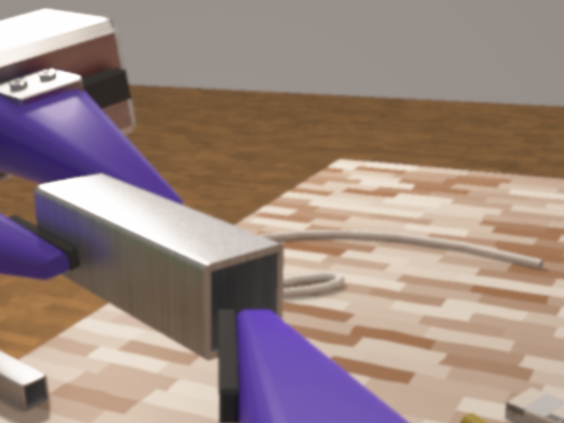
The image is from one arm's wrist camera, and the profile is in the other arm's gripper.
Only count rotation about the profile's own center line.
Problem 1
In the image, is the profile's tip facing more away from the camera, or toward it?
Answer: Toward
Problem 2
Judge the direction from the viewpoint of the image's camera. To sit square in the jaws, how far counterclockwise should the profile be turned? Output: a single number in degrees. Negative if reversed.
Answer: 9.8
